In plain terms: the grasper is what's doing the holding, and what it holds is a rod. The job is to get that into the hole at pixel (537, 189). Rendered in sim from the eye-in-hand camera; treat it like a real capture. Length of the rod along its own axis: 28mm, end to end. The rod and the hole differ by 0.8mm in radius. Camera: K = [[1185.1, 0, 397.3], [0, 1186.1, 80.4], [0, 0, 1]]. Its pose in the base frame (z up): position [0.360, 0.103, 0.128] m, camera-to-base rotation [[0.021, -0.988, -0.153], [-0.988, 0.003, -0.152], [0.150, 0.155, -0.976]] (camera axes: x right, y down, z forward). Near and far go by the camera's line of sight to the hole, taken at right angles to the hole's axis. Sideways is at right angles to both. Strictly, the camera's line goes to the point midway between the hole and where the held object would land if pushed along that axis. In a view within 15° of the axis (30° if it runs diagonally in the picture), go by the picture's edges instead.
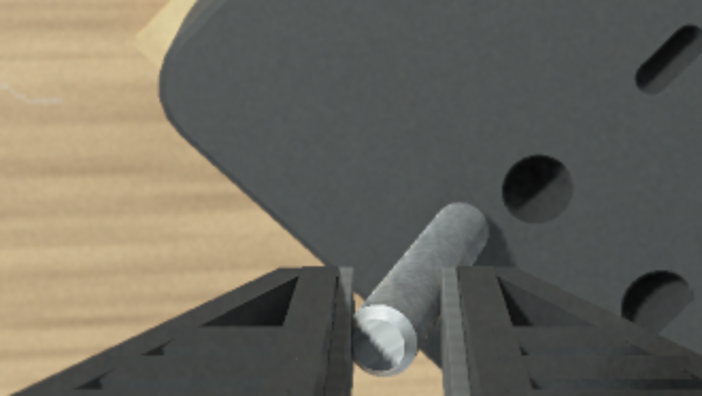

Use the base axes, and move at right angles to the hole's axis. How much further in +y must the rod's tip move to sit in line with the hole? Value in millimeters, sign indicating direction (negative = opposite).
-6.8
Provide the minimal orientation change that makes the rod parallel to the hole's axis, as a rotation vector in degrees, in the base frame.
[19, -4, 1]
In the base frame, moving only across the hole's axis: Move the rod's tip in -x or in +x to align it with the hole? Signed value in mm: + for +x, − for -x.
2.8
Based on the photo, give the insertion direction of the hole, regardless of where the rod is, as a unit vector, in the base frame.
[0.06, -0.06, -1.00]
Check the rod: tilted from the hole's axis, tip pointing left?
No
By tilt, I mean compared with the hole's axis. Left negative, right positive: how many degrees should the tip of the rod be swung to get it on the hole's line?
-14.7°
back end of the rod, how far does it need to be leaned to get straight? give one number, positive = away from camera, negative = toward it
+12.9°
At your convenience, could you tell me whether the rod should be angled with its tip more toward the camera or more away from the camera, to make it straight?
Toward
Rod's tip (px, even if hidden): (462, 227)
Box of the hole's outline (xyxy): [501, 154, 572, 223]
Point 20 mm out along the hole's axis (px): (595, 275)
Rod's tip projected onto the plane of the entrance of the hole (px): (459, 220)
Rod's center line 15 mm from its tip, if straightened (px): (491, 296)
